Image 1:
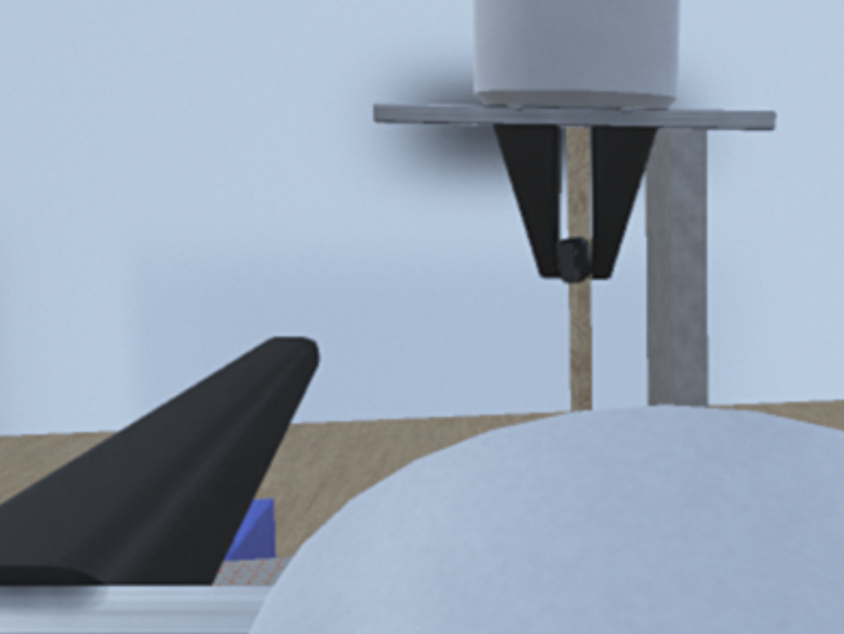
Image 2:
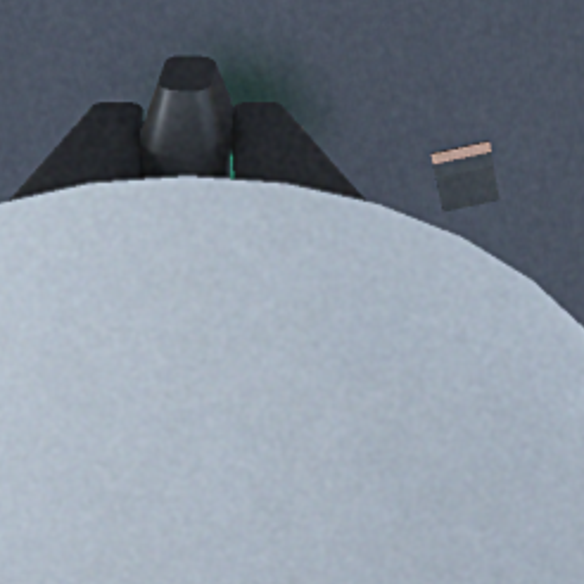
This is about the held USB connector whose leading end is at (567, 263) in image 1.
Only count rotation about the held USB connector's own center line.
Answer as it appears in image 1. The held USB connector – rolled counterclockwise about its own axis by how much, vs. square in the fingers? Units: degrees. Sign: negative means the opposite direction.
8

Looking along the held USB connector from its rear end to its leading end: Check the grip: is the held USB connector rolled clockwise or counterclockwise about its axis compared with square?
Clockwise

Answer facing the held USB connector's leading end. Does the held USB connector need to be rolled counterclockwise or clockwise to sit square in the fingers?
Clockwise

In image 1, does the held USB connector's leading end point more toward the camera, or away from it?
Toward

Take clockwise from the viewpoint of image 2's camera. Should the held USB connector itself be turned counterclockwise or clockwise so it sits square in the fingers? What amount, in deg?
Counterclockwise, 8°
